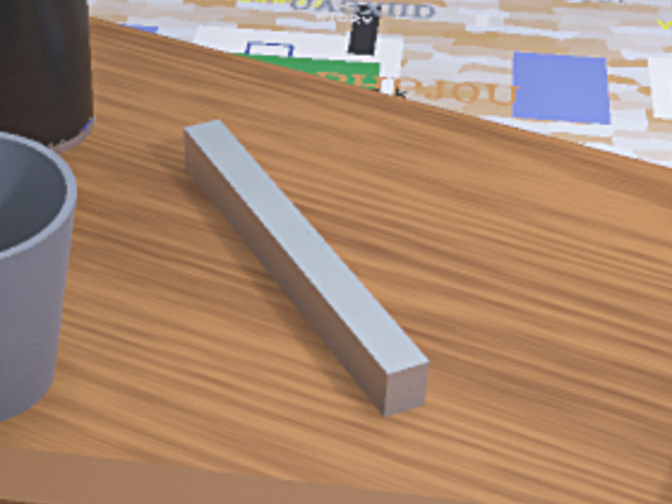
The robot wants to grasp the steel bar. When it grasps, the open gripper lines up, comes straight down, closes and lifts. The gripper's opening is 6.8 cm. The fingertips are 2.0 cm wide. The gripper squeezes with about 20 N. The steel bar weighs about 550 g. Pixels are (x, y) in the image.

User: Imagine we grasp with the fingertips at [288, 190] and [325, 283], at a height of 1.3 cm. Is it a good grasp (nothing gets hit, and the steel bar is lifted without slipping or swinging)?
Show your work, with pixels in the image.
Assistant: Way in: a finger hits the steel bar at [345, 265].
Answer: No
